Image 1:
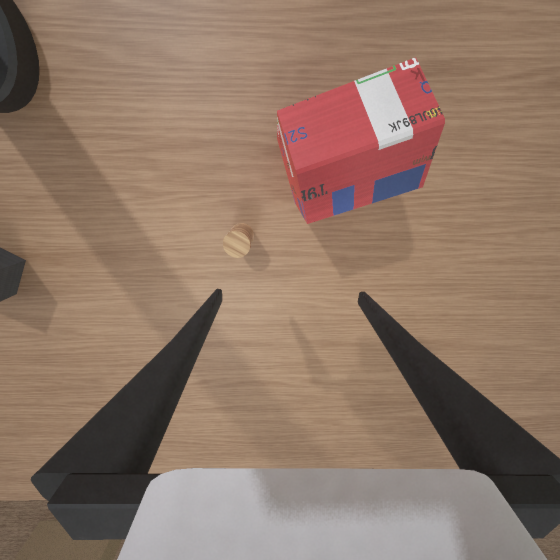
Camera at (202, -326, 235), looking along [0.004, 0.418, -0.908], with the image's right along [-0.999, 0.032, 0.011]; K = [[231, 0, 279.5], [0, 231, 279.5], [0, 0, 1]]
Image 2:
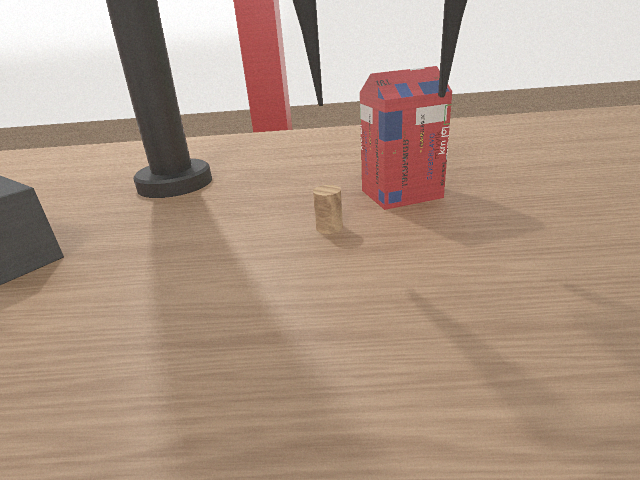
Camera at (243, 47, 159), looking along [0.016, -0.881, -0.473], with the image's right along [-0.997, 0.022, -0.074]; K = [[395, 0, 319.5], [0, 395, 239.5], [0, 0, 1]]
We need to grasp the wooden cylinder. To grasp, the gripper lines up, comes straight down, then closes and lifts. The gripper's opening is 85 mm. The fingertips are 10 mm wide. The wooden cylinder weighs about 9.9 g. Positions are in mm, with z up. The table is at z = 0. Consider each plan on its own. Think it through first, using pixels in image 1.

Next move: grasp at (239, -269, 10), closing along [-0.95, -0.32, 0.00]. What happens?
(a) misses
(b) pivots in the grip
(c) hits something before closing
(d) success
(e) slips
Open fingertips: (202, 253) and (281, 223)
Their height above the table: 10 mm
Way in: clear.
The fingers overlap it by 26 mm from their tips.
Width at the pads: 23 mm
Once gripped, the pads press on it head-on.
Weight: about 9.9 g
Center of mass: (239, 239), 1 mm horizontally from the middle of where it's gripped
The pads can hold that.
Answer: d

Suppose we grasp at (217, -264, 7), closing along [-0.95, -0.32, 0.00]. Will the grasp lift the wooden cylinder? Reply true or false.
Open fingertips: (225, 256) and (304, 227)
Their height above the table: 7 mm
Way in: clear.
The fingers overlap it by 29 mm from their tips.
They only catch its edge, so the first finger pushes it aside.
Answer: false

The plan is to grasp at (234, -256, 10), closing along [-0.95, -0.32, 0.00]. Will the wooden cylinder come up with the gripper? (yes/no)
Open fingertips: (209, 264) and (287, 235)
Their height above the table: 10 mm
Way in: clear.
The fingers overlap it by 26 mm from their tips.
They meet a corner or a slope.
That's too steep for friction to hold.
Answer: no

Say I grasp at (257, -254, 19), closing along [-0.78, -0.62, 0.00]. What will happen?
Open fingertips: (194, 282) and (254, 228)
Their height above the table: 19 mm
Way in: clear.
The fingers overlap it by 17 mm from their tips.
Width at the pads: 24 mm
Once gripped, the pads press on it head-on.
Weight: about 9.9 g
Center of mass: (239, 239), 2 mm horizontally from the middle of where it's gripped
The pads can hold that.
Answer: It's held firmly, and lifts cleanly.

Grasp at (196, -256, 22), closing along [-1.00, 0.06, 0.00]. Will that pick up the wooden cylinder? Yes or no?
Open fingertips: (241, 251) and (330, 253)
Their height above the table: 22 mm
Way in: a finger hits the wooden cylinder at (237, 257).
Answer: No

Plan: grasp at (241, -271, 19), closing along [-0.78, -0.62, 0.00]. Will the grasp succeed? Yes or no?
Open fingertips: (206, 266) and (271, 208)
Their height above the table: 19 mm
Way in: clear.
The fingers overlap it by 17 mm from their tips.
Width at the pads: 23 mm
Once gripped, the pads press on it head-on.
Weight: about 9.9 g
Center of mass: (239, 239), 2 mm horizontally from the middle of where it's gripped
The pads can hold that.
Answer: Yes

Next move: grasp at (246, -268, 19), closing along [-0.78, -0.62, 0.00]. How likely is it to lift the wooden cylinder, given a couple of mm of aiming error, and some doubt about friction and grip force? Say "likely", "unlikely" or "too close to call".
Open fingertips: (202, 269) and (266, 212)
Their height above the table: 19 mm
Way in: clear.
The fingers overlap it by 17 mm from their tips.
Width at the pads: 23 mm
Once gripped, the pads press on it head-on.
Weight: about 9.9 g
Center of mass: (239, 239), 2 mm horizontally from the middle of where it's gripped
The pads can hold that.
Answer: likely
